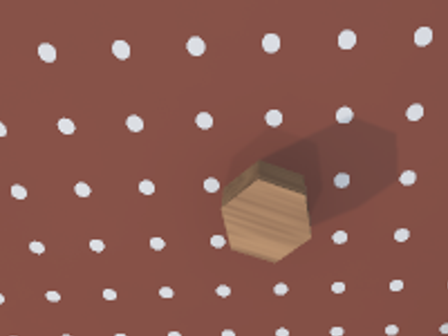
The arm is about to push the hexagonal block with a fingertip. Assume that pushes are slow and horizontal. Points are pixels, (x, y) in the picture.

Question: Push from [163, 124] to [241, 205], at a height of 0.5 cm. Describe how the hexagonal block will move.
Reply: It slides, and turns counterclockwise by about 30° (seen from above).
